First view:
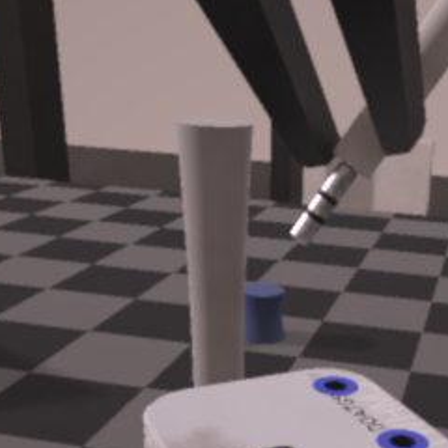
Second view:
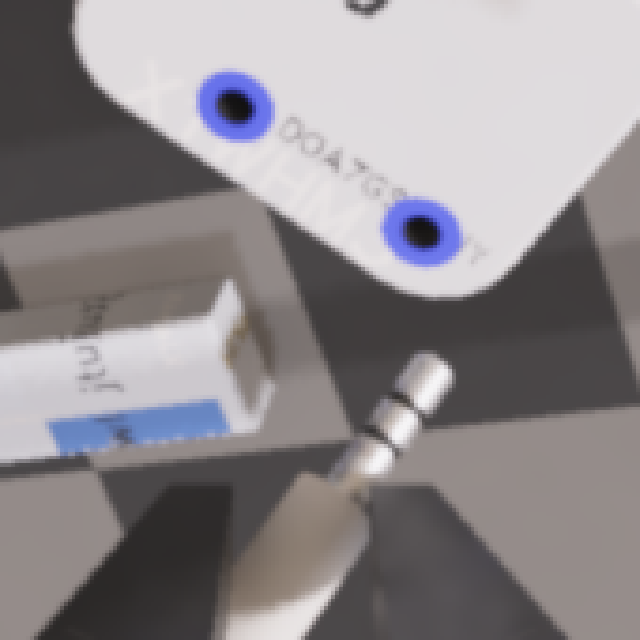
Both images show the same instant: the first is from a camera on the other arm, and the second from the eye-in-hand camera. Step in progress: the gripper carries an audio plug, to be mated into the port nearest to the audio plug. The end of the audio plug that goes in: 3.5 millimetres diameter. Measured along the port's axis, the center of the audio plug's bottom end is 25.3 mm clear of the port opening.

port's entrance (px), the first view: [335, 386]
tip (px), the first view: [297, 240]
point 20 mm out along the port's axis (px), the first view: [341, 273]
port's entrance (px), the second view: [421, 232]
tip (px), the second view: [437, 364]
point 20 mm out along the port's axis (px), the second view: [380, 359]
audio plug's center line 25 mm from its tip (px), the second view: [249, 626]
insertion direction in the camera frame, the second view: [0.24, -0.38, 0.89]
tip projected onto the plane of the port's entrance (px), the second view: [482, 199]
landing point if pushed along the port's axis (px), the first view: [293, 386]
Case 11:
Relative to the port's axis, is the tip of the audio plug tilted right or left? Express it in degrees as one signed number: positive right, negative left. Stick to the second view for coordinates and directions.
18
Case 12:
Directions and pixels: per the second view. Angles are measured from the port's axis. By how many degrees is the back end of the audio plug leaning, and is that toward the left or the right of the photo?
18°, toward the left.
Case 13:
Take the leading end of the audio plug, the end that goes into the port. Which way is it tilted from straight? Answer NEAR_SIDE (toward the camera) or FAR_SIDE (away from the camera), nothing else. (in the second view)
NEAR_SIDE
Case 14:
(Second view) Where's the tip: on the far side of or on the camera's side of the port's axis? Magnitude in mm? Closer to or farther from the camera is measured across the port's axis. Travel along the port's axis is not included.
camera's side, 6 mm
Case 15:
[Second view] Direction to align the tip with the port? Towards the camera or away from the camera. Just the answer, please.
away
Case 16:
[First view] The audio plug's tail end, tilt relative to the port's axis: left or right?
right
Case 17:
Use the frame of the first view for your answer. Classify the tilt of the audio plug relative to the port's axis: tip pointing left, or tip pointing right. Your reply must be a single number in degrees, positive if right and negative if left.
-33
